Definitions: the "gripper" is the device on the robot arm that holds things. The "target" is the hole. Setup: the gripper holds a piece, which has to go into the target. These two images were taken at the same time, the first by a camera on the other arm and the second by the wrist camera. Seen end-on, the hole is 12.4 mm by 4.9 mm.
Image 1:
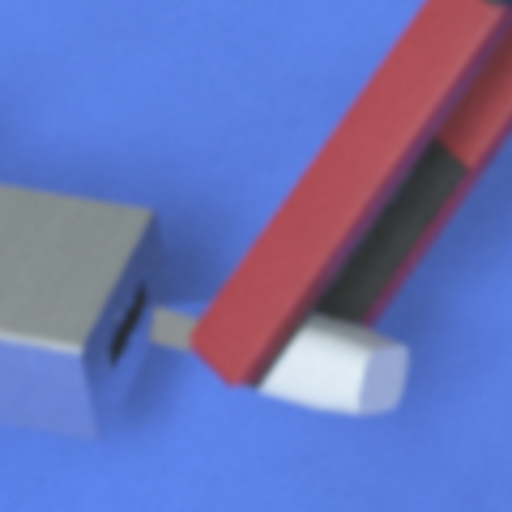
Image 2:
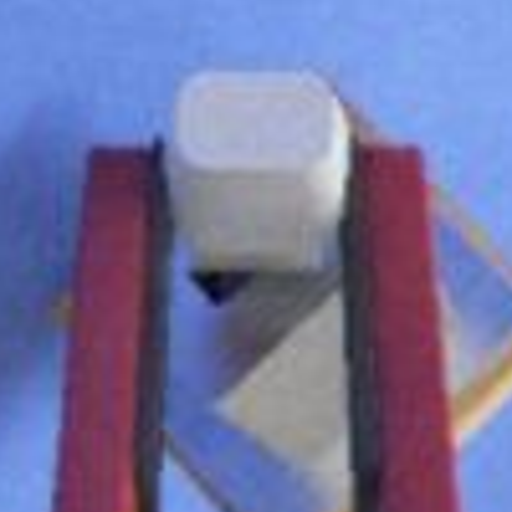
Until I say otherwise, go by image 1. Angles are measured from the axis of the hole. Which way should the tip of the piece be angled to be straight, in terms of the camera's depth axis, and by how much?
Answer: Toward the camera, 11°

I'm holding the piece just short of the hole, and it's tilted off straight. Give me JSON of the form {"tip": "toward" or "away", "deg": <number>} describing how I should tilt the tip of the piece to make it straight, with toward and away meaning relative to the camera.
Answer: {"tip": "toward", "deg": 11}

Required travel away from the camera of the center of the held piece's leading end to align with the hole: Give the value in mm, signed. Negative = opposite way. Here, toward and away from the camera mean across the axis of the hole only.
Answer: 2.7

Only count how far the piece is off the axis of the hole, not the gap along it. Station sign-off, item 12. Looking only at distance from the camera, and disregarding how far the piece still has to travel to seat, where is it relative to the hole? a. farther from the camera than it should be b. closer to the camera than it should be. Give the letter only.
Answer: b

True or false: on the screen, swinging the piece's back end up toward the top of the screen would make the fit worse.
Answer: False

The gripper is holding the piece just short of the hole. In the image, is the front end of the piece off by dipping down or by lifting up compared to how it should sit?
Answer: up

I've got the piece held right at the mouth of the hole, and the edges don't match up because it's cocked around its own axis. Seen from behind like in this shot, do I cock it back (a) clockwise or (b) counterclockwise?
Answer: b

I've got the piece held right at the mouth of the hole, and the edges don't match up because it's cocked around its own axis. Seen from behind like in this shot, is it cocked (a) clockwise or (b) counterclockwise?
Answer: a

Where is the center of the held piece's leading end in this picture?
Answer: (176, 320)

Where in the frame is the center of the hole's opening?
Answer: (128, 324)

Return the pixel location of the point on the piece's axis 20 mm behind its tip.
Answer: (306, 358)

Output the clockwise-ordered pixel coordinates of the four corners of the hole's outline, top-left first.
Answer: (143, 277), (148, 302), (112, 372), (107, 346)

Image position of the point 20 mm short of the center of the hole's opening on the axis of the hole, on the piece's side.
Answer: (270, 349)

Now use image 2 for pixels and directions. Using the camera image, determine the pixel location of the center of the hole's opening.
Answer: (247, 248)

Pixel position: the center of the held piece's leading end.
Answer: (255, 246)

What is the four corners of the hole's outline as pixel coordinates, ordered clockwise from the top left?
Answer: (184, 274), (278, 186), (311, 221), (217, 310)

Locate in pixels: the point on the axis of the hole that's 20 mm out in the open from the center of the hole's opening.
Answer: (198, 189)

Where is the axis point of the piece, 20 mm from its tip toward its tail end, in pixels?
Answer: (255, 170)

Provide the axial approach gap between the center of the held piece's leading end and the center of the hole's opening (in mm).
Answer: 7.5 mm

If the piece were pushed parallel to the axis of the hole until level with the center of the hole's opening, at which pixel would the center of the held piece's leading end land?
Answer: (272, 266)

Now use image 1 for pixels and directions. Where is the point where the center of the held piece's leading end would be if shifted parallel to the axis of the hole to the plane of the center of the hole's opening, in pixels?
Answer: (123, 311)
